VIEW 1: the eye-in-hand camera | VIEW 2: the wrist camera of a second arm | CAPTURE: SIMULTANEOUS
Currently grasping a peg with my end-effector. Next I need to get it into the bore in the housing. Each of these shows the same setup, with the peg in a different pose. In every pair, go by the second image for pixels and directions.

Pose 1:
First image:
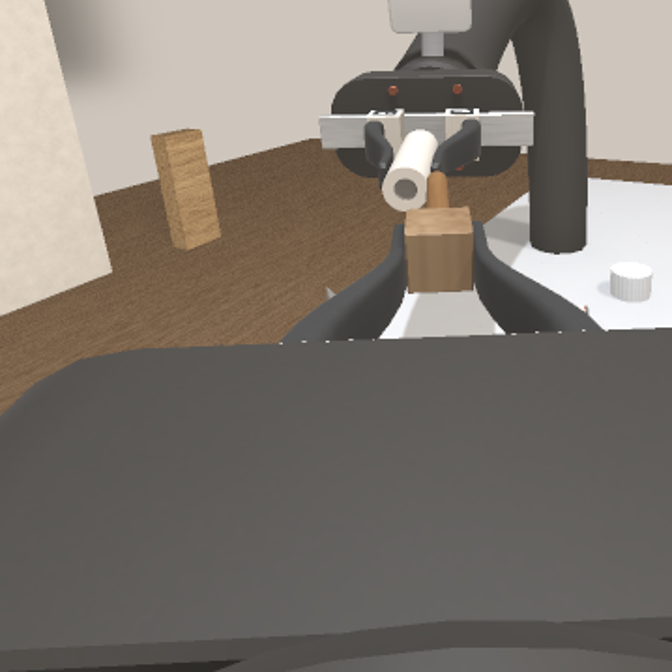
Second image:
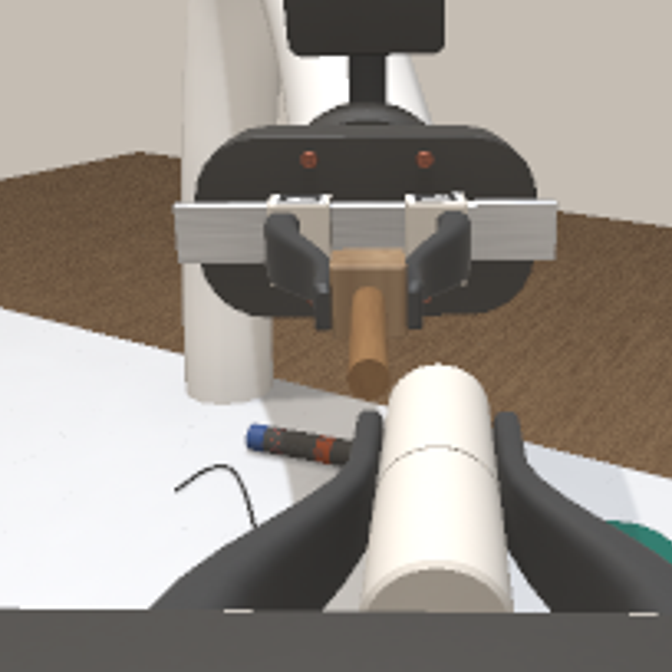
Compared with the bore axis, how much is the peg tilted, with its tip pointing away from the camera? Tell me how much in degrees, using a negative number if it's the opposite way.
0
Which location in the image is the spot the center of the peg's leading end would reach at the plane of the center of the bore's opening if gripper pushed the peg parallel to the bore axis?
(367, 387)

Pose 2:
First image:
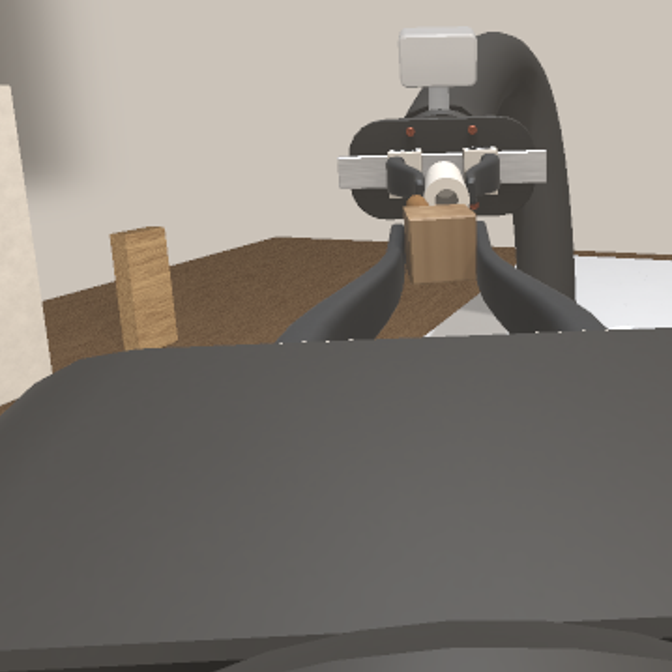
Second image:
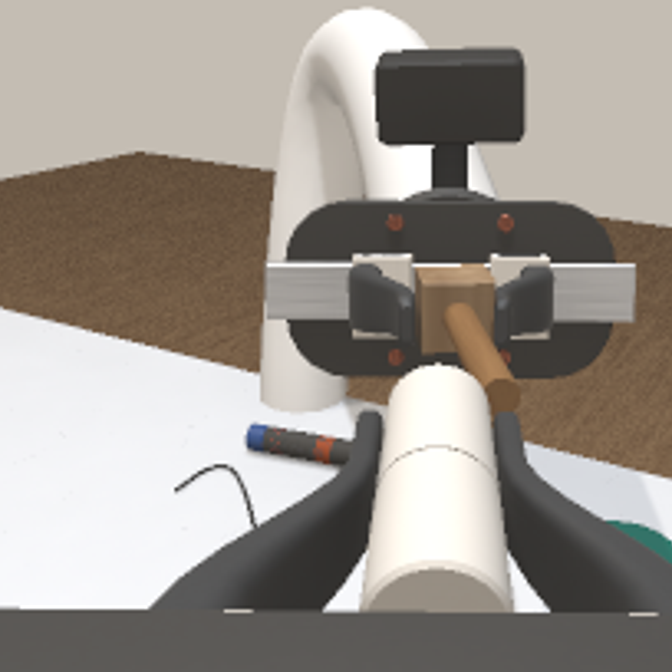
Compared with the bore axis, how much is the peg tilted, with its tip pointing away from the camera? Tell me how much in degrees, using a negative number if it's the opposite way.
1
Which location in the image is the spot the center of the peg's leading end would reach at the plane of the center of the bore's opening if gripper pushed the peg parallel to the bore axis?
(503, 413)

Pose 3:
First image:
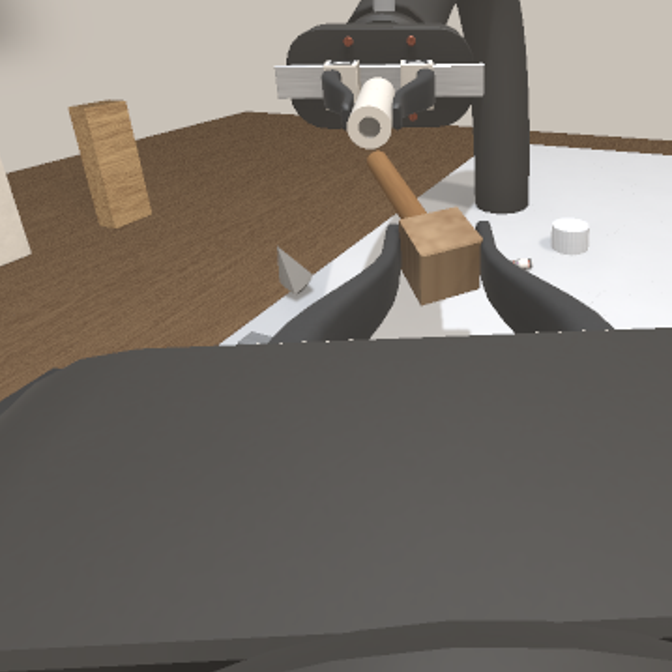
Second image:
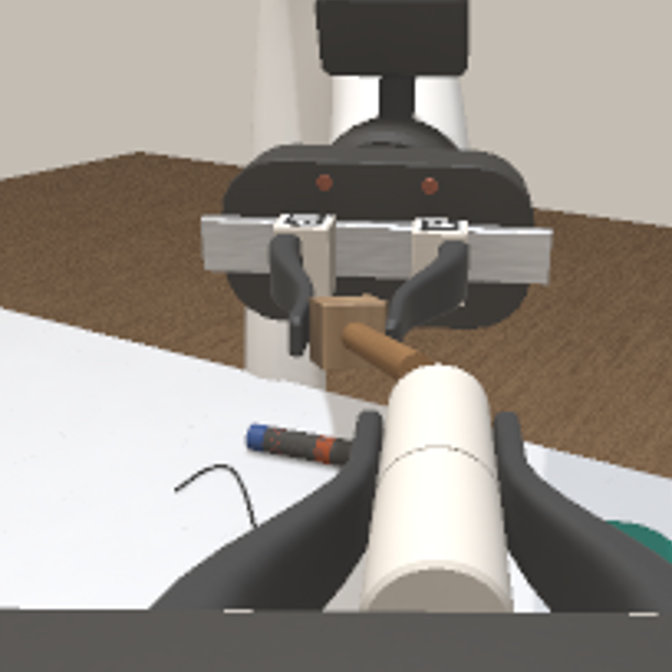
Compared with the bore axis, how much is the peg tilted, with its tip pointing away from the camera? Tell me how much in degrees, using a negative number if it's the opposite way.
-10
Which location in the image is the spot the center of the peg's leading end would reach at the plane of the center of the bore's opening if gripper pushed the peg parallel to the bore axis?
(411, 431)

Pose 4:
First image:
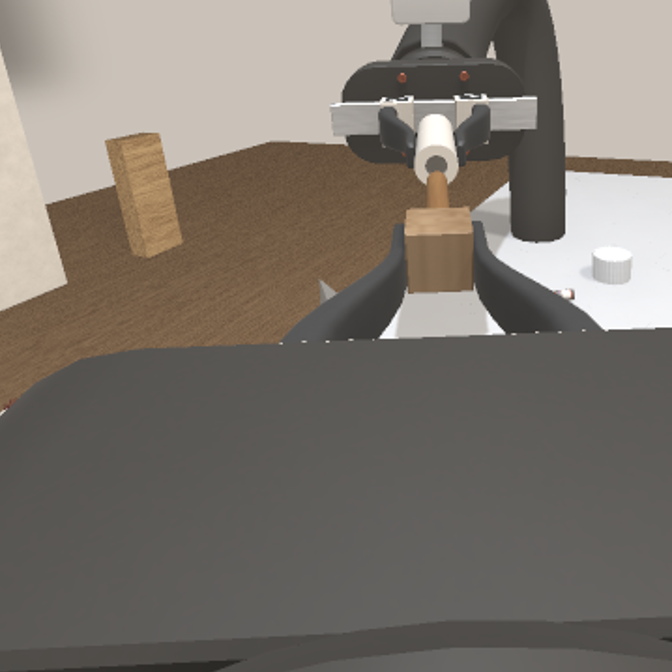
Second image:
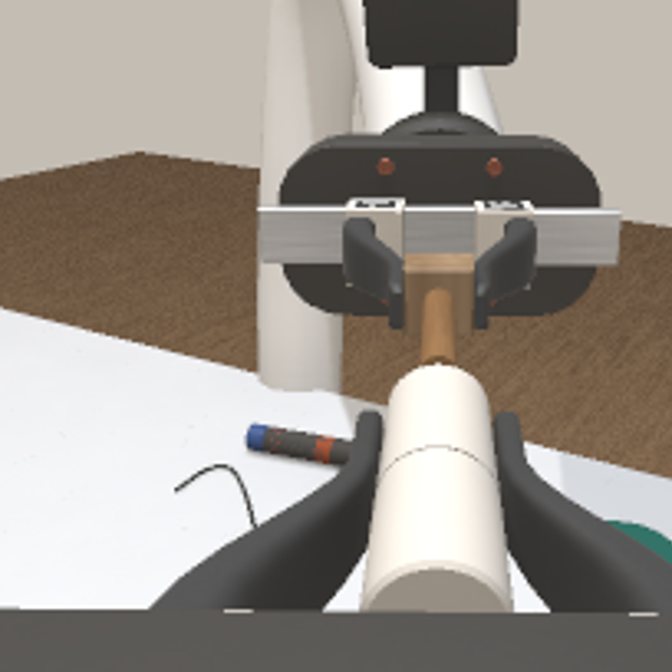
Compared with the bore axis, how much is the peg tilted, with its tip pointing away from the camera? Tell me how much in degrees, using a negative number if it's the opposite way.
0
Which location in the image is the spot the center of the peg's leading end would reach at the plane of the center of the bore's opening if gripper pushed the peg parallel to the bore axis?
(438, 412)
